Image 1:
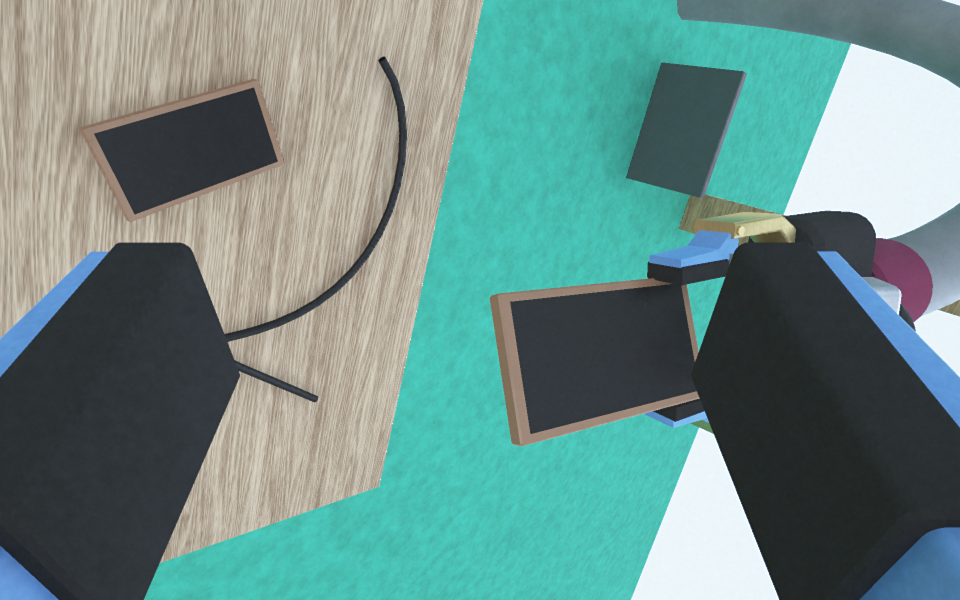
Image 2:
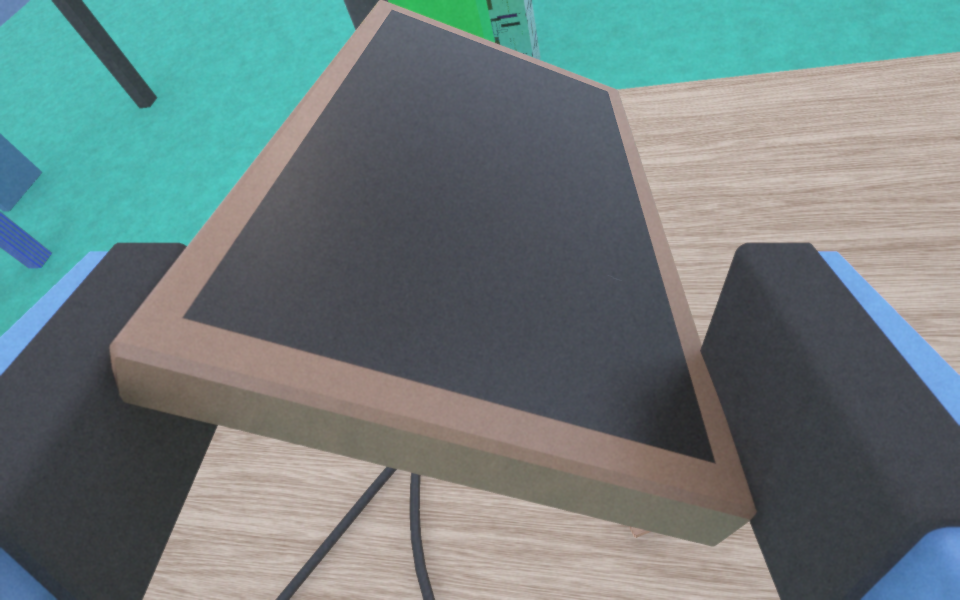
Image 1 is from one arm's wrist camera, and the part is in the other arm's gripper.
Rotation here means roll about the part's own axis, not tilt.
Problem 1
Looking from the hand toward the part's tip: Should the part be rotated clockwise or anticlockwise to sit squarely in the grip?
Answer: Anticlockwise
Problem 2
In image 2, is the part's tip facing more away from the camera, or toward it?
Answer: Away
